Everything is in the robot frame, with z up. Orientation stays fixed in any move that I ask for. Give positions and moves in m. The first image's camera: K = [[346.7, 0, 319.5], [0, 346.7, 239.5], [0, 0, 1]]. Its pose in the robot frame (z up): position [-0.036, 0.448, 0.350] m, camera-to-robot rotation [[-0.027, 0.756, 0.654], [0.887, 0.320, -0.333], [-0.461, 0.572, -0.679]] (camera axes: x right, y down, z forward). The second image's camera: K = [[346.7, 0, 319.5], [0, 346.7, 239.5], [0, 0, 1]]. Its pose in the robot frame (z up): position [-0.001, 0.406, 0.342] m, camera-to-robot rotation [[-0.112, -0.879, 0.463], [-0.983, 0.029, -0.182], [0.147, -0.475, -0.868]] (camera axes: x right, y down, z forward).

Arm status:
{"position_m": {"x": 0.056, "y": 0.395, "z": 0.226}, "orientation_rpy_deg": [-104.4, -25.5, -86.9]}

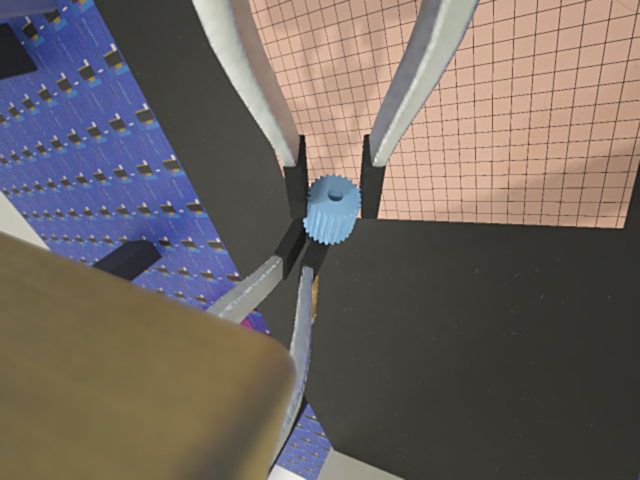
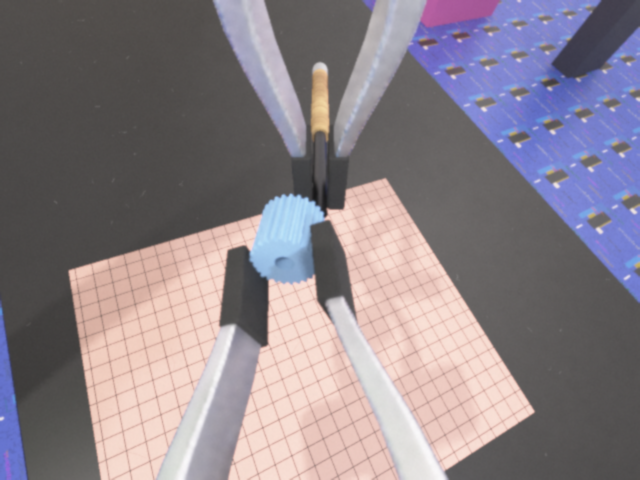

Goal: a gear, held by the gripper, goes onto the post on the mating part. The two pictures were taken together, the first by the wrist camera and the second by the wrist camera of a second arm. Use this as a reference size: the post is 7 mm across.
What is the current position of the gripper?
{"x": 0.056, "y": 0.395, "z": 0.226}
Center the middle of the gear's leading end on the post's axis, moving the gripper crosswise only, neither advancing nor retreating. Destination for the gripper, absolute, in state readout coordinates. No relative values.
{"x": 0.053, "y": 0.384, "z": 0.219}
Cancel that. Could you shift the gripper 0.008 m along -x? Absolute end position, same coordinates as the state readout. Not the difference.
{"x": 0.048, "y": 0.395, "z": 0.226}
